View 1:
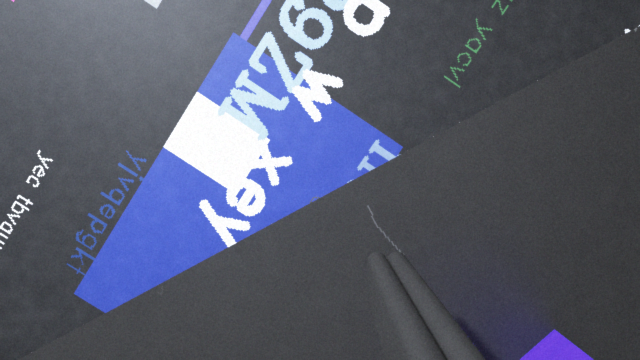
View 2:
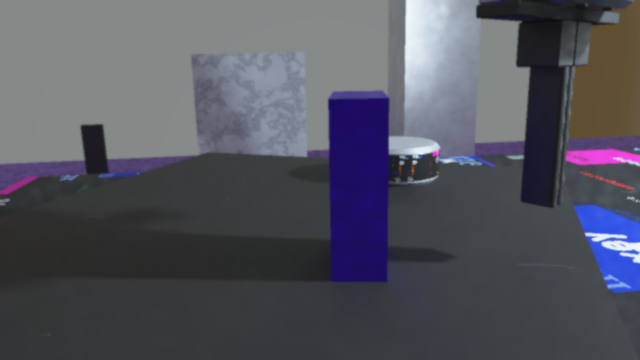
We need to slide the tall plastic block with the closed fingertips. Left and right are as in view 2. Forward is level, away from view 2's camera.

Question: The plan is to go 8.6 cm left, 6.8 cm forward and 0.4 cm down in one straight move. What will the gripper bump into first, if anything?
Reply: Nothing
